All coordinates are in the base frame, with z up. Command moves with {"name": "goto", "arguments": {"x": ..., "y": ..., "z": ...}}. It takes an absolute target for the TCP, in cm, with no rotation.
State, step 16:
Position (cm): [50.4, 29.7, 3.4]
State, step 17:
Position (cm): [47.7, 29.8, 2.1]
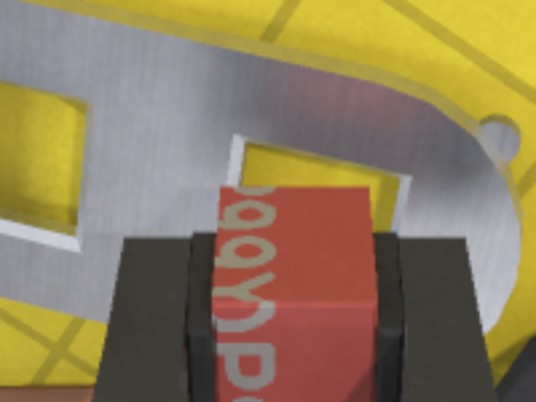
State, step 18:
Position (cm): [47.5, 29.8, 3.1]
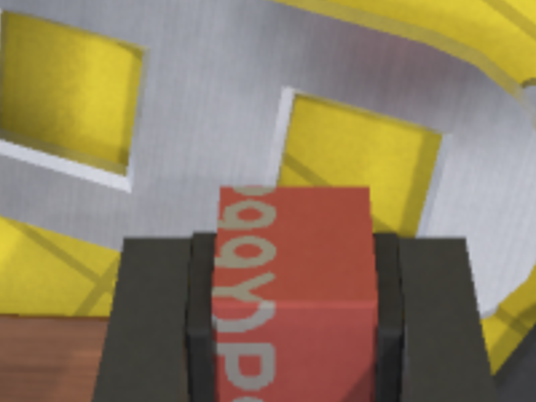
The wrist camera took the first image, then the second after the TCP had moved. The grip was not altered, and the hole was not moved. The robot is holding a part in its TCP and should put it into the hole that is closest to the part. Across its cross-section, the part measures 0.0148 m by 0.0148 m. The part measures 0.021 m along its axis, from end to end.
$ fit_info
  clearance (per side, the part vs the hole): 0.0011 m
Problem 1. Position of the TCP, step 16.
[50.4, 29.7, 3.4]
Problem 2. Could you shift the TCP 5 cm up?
{"name": "goto", "arguments": {"x": 47.5, "y": 29.8, "z": 8.1}}
